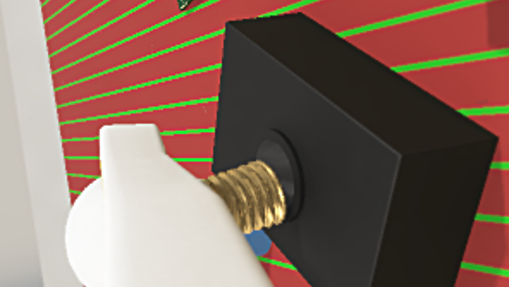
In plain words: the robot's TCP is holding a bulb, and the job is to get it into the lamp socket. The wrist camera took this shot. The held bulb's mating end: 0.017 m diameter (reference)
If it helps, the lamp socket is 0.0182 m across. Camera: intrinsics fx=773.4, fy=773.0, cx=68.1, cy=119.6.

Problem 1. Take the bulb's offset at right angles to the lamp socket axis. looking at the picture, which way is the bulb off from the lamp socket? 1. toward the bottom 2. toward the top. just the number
1
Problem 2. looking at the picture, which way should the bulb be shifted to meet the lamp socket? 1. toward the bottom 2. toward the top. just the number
2
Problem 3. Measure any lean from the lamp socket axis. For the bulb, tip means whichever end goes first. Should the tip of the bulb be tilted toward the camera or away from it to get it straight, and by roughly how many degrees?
Away from the camera, 3°
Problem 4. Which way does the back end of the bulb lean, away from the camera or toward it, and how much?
Away from the camera, 3 degrees.
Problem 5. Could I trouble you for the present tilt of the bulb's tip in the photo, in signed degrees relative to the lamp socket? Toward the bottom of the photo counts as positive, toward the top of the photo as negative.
-8°
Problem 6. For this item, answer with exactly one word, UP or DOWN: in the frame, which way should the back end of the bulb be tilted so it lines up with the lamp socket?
UP
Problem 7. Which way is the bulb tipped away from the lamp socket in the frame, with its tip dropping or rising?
rising
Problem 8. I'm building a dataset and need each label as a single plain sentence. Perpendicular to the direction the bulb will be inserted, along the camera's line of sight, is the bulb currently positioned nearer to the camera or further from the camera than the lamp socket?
It is positioned further from the camera.
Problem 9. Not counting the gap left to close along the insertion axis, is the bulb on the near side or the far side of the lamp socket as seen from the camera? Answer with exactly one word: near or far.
far
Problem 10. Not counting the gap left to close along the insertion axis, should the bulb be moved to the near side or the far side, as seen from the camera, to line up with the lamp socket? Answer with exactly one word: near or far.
near
